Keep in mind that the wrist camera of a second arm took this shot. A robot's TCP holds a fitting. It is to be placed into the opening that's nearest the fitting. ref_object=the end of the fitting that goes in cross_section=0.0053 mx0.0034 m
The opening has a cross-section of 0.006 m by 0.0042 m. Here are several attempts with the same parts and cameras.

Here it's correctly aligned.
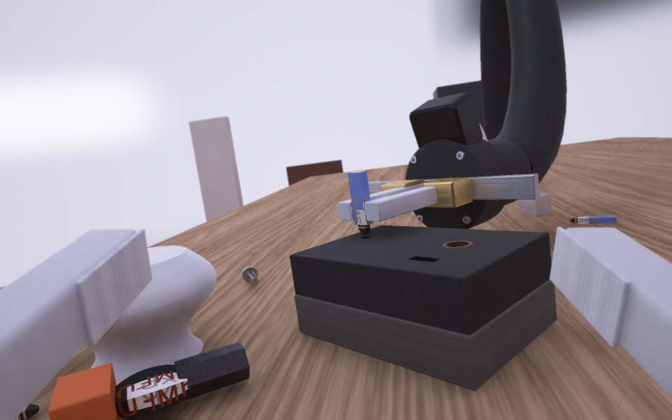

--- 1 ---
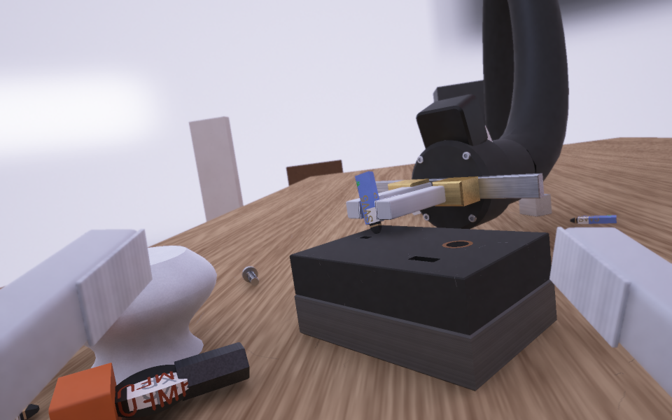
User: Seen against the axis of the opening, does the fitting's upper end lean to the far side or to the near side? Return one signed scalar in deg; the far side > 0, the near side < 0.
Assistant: 16

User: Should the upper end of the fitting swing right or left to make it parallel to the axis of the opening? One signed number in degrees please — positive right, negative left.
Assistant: 5
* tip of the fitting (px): x=377, y=233
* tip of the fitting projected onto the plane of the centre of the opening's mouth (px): x=377, y=234

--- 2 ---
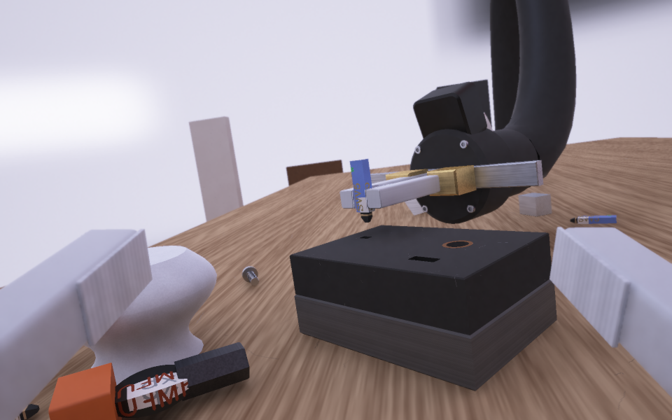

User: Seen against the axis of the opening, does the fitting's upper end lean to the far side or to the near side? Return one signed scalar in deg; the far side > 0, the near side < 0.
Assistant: 1

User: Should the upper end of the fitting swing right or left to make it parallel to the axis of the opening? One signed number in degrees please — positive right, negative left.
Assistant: 1
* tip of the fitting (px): x=367, y=222
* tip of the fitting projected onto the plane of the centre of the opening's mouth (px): x=369, y=236

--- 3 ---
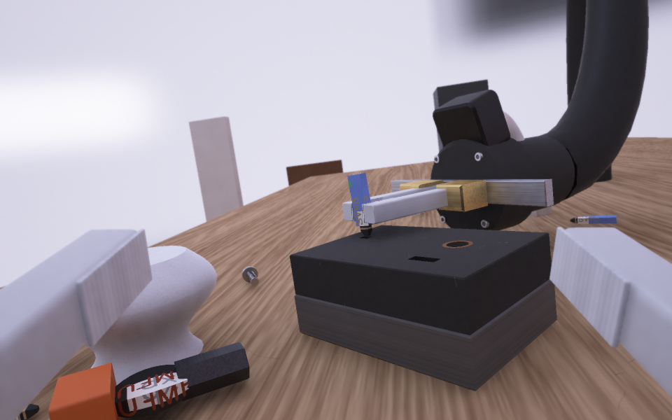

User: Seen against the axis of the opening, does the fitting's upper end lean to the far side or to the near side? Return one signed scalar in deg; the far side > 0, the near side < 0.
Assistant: 3

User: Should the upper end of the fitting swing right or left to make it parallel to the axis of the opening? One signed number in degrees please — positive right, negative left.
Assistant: 3
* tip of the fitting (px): x=367, y=235
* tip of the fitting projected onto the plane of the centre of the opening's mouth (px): x=367, y=236

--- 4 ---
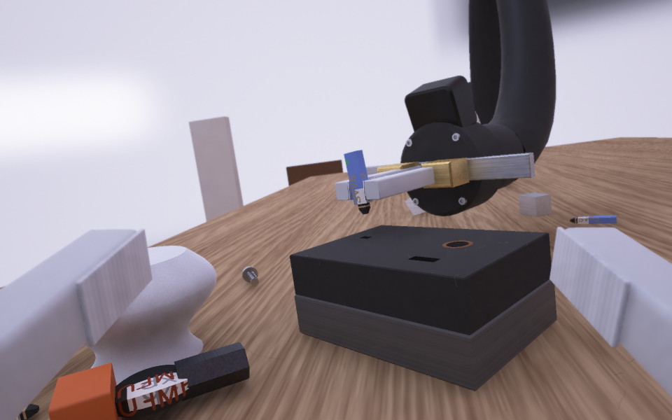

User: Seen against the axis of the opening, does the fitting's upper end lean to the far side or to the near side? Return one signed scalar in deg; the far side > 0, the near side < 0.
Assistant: 4

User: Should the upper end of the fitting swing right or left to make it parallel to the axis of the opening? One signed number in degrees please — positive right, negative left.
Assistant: 4
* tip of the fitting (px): x=365, y=213
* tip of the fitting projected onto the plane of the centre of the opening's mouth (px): x=368, y=236

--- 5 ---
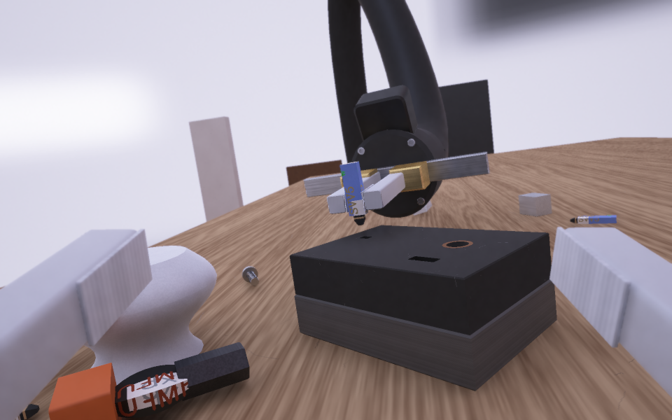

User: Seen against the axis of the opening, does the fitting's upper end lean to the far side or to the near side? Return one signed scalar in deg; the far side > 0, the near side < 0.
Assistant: -1

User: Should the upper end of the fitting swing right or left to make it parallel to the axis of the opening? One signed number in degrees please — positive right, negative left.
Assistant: 3
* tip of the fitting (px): x=361, y=224
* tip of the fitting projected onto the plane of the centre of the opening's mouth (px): x=362, y=237

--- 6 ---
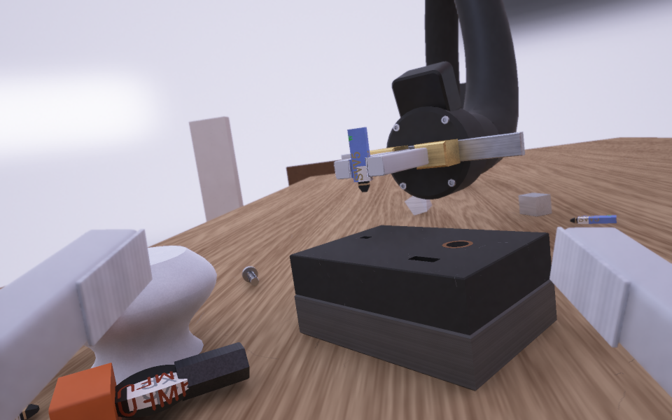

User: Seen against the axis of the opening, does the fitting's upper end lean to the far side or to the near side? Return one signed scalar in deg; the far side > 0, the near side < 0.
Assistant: 0

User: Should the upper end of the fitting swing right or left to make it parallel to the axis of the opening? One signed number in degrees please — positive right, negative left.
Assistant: 0
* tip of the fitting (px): x=364, y=191
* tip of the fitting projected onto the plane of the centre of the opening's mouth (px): x=370, y=235
